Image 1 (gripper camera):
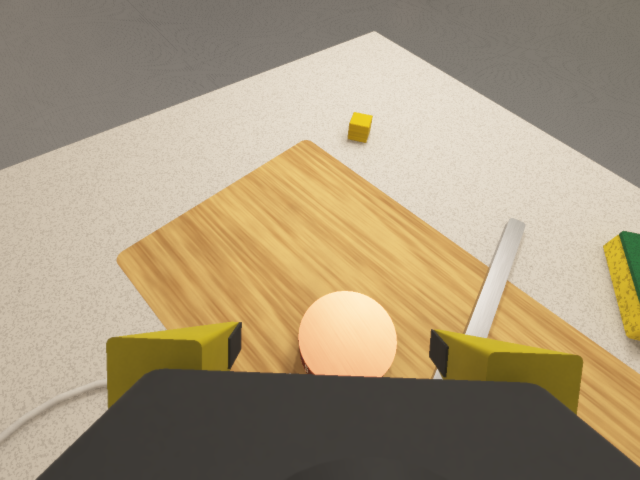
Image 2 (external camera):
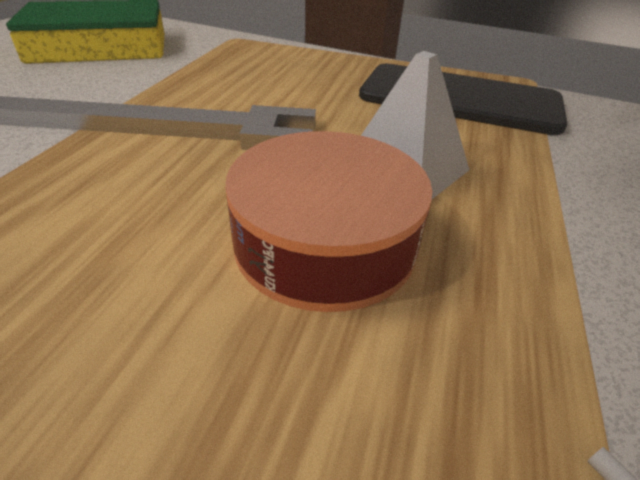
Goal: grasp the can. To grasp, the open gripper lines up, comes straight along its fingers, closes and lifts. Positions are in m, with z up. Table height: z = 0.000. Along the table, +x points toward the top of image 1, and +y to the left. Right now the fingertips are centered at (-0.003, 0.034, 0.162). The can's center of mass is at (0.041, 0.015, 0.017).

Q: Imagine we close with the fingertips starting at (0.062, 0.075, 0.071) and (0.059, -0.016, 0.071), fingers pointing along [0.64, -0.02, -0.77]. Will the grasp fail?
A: Yes.
